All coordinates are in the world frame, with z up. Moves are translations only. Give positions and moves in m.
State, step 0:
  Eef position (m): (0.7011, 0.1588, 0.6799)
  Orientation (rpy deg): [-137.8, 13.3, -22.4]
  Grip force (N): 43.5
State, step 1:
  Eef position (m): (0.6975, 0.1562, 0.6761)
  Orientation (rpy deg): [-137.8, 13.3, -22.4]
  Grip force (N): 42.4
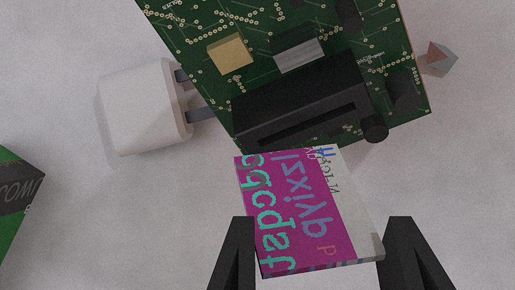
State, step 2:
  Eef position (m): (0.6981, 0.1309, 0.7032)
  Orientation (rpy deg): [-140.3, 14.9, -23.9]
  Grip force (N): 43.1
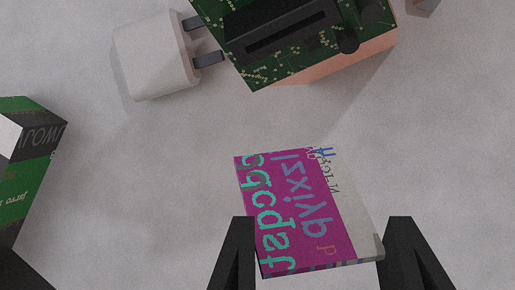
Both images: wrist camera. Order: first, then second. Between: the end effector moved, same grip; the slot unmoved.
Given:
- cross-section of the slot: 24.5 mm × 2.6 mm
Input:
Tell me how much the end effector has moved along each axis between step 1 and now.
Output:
(0.0006, -0.0253, 0.0271)

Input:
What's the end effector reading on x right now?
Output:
0.6981 m

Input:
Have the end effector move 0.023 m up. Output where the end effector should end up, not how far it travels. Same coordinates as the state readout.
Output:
(0.6981, 0.1309, 0.7262)
